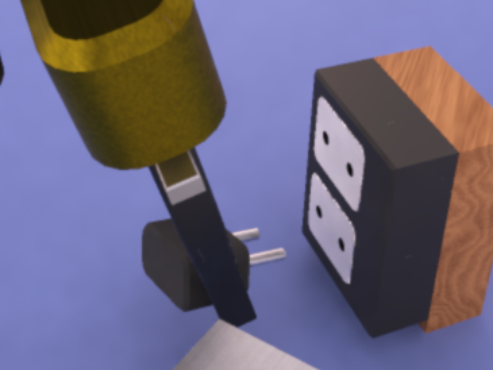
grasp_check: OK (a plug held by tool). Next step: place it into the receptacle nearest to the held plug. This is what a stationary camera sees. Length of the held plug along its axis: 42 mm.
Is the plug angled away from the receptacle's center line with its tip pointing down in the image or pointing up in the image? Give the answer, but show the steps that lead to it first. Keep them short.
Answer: Tip at (270, 243)
30 mm back along its center line: (195, 259)
If it were straight, that would be at (192, 265)
The difference has a component of 4.5 px up in the image
At about 2.88 px/mm, that's 4.5 / 2.88 = 1.6 mm
Its tail end leans asin(1.6 / 30) = 3° that way, so its tip points down in the image
=> down
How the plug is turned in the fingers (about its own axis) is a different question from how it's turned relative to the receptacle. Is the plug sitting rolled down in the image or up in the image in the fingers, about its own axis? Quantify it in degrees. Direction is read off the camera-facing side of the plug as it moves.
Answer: 24 degrees up
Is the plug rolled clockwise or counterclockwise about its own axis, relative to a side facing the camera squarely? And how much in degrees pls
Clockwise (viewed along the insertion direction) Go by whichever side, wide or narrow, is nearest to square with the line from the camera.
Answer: 28 degrees clockwise
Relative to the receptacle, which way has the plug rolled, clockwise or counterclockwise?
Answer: counterclockwise
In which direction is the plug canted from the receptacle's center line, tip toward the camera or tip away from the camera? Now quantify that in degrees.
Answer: 9 degrees away
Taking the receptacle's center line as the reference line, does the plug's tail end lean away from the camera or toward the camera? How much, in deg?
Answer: 9 degrees toward
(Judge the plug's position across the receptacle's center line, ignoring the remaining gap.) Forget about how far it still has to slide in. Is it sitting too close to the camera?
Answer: No
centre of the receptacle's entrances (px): (330, 227)
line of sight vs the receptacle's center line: 68 degrees
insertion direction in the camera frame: [0.89, -0.19, 0.41]
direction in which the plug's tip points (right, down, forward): [0.83, -0.10, 0.54]
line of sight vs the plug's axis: 63 degrees
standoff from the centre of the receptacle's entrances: 22.4 mm
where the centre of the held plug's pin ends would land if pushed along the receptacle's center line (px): (325, 228)
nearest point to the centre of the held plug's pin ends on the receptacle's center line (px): (274, 243)
